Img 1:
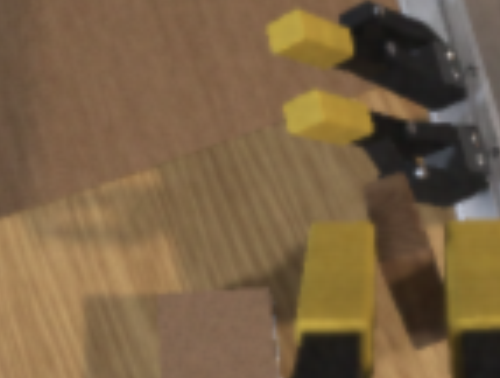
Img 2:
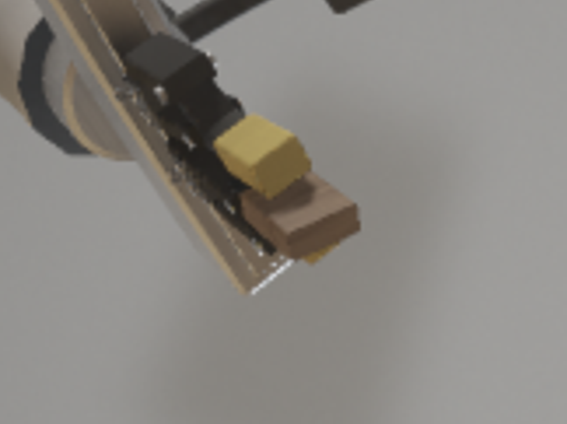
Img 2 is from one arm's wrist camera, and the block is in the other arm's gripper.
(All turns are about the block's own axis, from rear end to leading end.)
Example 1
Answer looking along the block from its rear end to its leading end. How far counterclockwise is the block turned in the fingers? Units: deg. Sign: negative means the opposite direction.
17
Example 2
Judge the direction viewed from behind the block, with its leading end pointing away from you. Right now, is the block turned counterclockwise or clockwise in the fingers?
Counterclockwise
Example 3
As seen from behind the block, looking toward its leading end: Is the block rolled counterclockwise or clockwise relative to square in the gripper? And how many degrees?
Counterclockwise, 17 degrees
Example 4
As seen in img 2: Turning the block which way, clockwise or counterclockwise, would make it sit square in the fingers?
Counterclockwise
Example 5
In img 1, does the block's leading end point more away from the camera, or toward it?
Away
